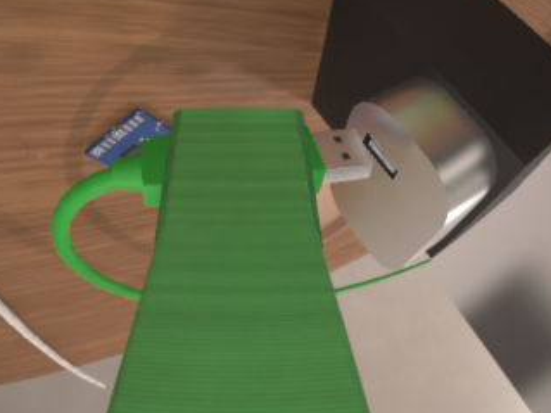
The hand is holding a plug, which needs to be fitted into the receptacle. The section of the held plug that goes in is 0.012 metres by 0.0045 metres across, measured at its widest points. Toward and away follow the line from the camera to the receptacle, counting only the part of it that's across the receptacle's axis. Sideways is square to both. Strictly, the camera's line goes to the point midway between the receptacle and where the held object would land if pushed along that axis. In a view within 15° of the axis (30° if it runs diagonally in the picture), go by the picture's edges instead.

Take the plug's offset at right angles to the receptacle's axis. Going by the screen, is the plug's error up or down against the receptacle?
The error is up on the screen.
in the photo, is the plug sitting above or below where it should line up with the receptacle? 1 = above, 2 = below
1
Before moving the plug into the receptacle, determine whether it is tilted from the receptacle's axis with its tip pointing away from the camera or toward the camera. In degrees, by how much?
1° toward
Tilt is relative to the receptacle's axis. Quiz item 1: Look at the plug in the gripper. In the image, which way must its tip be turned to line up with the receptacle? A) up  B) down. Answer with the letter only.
A
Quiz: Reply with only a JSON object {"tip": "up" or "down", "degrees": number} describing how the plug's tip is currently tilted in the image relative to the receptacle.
{"tip": "down", "degrees": 20}
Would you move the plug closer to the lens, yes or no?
No
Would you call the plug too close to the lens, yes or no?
Yes
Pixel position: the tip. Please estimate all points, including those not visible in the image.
(362, 152)
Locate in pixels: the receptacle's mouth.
(379, 156)
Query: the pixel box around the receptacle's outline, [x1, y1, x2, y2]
[362, 131, 399, 180]
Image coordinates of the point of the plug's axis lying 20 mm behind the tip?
(278, 161)
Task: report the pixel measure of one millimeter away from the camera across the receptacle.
2.1
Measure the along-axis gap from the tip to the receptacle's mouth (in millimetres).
5
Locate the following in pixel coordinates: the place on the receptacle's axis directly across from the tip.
(363, 165)
